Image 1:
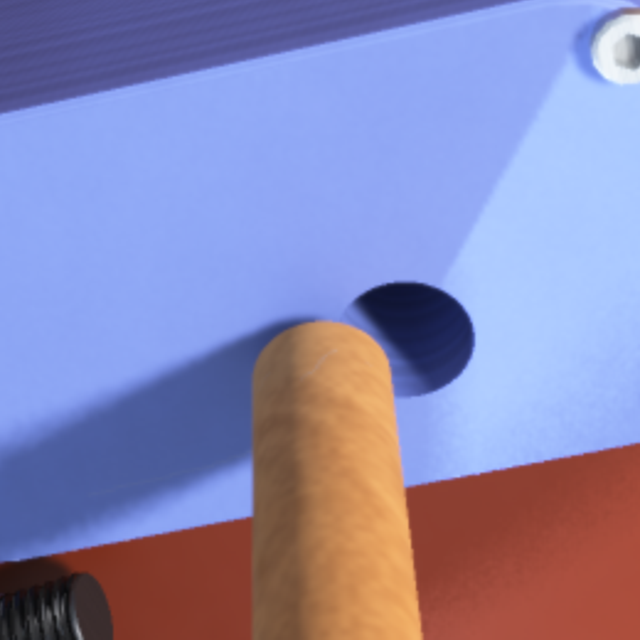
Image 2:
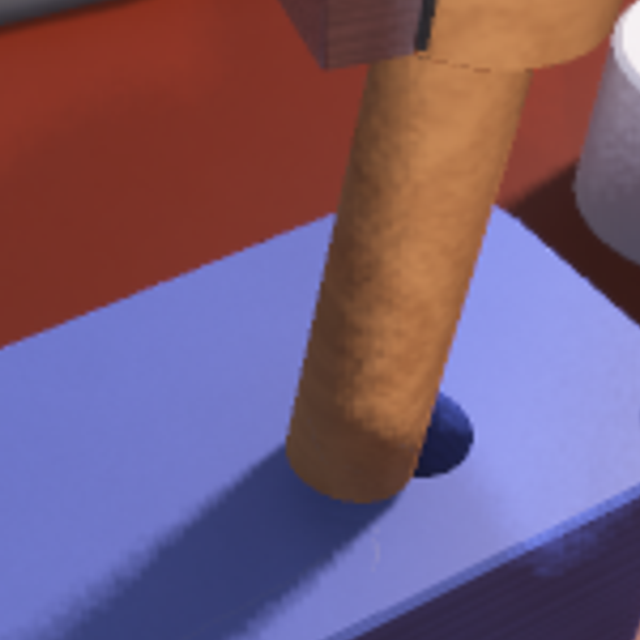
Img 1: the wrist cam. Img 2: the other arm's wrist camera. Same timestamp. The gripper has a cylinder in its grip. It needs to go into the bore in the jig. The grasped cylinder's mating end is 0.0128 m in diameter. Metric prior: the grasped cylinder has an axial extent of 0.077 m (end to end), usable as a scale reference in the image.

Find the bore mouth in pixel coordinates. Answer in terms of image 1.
(404, 340)

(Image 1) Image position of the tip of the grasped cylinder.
(321, 378)

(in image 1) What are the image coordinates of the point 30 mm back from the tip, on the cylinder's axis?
(335, 617)

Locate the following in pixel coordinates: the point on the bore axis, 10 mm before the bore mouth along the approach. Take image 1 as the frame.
(406, 408)

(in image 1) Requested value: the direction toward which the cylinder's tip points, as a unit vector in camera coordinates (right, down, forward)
[-0.07, -0.44, 0.90]

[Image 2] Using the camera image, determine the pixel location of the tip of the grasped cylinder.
(349, 453)

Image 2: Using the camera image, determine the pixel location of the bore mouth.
(407, 428)

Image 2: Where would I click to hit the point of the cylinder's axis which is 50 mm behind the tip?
(456, 42)

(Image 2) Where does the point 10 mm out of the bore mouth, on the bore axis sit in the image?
(421, 361)

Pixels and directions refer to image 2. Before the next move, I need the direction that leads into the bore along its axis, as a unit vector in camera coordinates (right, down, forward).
[0.04, 0.72, 0.69]

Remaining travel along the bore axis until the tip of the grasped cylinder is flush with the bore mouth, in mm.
1.9 mm

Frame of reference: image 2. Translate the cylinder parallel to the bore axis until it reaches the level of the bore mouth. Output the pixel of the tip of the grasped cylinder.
(347, 465)

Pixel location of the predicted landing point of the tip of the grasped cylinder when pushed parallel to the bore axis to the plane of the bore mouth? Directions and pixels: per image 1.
(322, 365)

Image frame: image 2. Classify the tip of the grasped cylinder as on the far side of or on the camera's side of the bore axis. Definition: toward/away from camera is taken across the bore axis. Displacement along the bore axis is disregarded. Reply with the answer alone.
camera's side

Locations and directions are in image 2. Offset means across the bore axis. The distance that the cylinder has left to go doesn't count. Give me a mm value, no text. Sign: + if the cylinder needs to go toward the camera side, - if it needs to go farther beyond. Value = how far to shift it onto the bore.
-6.5

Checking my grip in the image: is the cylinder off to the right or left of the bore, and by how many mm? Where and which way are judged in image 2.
Left, 5.1 mm

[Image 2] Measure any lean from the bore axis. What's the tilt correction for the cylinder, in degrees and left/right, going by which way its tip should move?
3° right

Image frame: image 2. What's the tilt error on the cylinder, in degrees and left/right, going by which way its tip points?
3° left

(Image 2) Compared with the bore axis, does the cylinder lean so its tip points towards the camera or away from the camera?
towards

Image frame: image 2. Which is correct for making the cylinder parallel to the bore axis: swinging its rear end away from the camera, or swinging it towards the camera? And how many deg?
towards, 2 degrees
